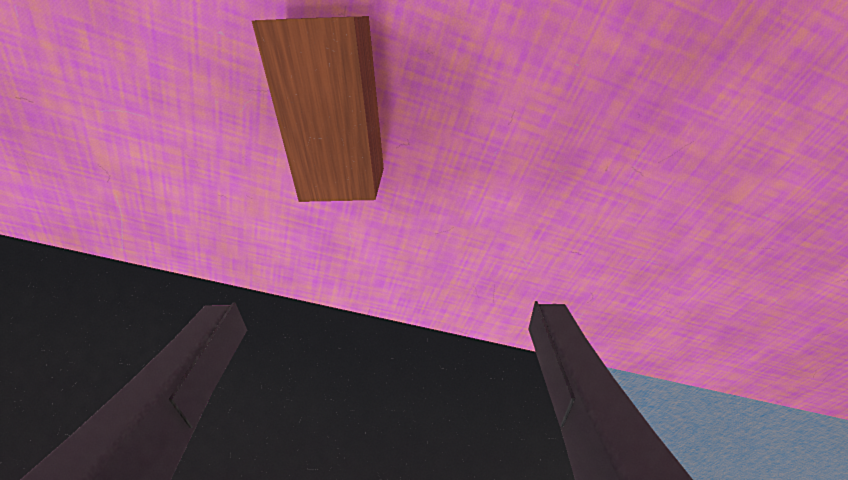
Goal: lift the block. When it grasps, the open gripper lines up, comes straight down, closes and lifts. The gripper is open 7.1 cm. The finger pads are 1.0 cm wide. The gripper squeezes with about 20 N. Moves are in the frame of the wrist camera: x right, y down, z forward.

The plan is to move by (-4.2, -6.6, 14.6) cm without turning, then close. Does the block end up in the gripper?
Yes

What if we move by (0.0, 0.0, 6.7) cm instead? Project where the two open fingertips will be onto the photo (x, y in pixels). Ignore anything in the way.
(322, 282) and (483, 281)

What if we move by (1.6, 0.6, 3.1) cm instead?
(339, 312) and (550, 311)

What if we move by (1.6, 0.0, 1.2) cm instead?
(321, 306) and (573, 305)

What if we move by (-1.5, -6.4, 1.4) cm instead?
(214, 81) and (462, 79)

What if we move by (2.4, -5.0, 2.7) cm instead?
(359, 145) and (578, 143)

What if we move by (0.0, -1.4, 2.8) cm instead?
(287, 254) and (503, 253)

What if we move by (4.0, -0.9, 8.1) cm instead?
(413, 259) and (560, 259)
